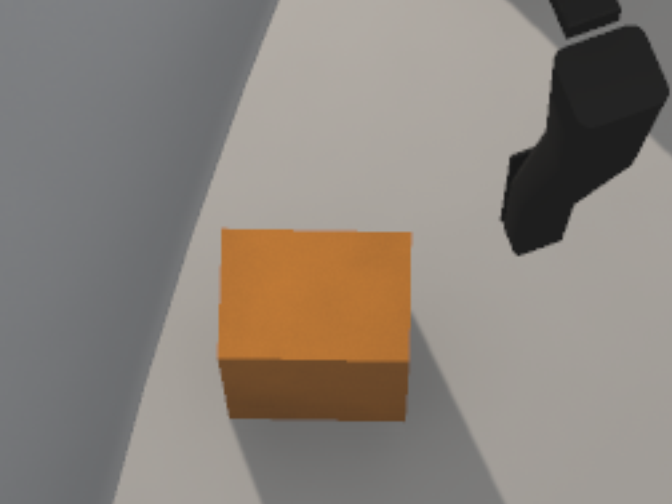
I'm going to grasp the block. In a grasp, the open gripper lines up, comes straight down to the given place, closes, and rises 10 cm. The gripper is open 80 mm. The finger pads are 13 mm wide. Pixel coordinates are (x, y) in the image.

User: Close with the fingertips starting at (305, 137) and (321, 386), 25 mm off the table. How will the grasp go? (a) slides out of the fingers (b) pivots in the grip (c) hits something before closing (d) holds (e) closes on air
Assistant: c
